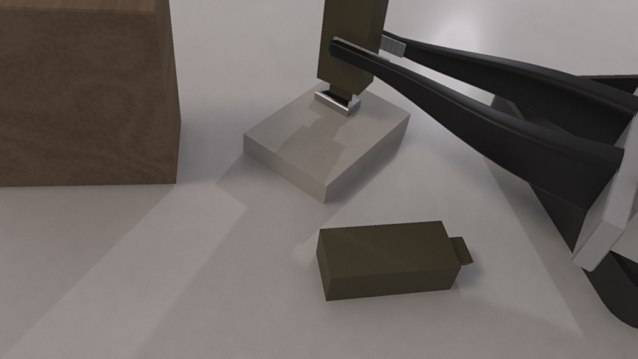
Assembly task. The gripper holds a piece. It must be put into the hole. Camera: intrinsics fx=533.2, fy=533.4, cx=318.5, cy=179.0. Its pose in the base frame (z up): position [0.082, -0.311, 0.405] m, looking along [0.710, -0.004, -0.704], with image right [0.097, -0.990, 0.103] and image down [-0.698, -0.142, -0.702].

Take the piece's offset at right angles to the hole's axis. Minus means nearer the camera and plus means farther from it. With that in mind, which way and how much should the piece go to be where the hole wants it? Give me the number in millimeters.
+2 mm
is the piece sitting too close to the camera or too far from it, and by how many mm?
too close to the camera, 2 mm
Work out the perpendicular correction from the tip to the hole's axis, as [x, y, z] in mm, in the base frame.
[1.7, 1.6, 0.0]
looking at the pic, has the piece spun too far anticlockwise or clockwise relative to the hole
anticlockwise
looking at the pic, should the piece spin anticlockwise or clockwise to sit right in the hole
clockwise
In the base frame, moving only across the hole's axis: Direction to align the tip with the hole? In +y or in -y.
+y
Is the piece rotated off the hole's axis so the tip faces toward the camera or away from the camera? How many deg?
0°
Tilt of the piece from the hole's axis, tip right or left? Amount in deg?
right, 1°
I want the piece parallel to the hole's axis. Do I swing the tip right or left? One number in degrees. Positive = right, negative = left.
-1
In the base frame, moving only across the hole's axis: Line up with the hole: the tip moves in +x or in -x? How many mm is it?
+x, 2 mm
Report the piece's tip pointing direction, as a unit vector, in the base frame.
[0.00, -0.01, -1.00]
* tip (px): x=342, y=94
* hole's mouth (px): x=338, y=95
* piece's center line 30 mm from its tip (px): x=353, y=24
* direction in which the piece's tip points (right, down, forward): [-0.09, 0.71, 0.70]
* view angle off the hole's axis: 54°
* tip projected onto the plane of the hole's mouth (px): x=341, y=98
